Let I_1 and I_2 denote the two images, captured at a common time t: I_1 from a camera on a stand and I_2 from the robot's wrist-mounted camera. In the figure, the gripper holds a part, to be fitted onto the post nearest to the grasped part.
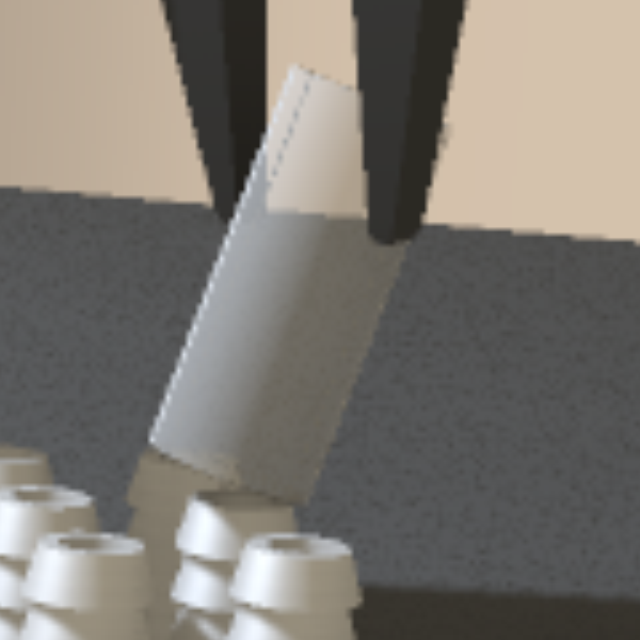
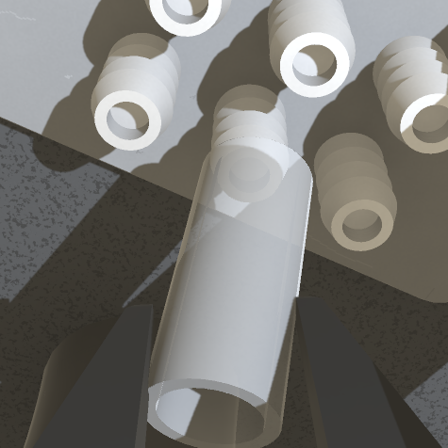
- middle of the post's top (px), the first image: (241, 499)
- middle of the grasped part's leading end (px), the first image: (227, 473)
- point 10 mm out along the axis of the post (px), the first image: (247, 425)
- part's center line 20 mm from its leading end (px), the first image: (282, 331)
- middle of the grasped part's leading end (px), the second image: (257, 177)
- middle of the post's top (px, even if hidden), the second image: (249, 175)
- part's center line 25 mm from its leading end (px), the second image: (237, 275)
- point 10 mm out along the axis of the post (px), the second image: (249, 201)
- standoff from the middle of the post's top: 3.4 mm
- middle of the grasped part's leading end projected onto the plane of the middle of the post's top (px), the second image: (257, 169)
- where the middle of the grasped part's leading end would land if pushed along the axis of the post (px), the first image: (225, 498)
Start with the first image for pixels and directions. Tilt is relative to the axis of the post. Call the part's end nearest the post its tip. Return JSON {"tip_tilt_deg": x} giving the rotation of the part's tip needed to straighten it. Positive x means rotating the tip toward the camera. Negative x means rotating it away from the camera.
{"tip_tilt_deg": -5}
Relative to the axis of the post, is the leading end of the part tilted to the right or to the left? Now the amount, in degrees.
17° left
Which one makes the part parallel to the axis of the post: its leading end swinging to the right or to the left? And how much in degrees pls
17° right
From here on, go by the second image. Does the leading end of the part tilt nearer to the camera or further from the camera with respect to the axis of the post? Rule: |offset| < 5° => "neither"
nearer
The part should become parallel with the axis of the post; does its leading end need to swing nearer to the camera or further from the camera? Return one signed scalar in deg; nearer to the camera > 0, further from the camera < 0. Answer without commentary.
-15
